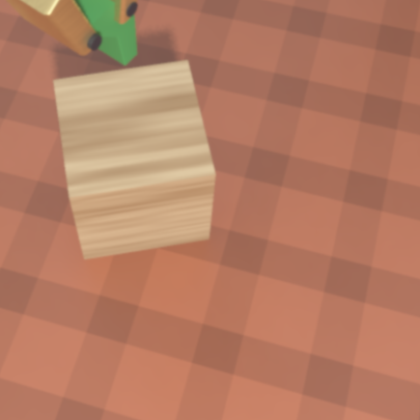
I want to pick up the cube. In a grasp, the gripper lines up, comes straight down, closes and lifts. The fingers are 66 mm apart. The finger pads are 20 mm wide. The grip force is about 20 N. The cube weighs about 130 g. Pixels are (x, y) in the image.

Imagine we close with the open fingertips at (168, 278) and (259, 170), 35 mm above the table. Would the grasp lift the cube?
No.
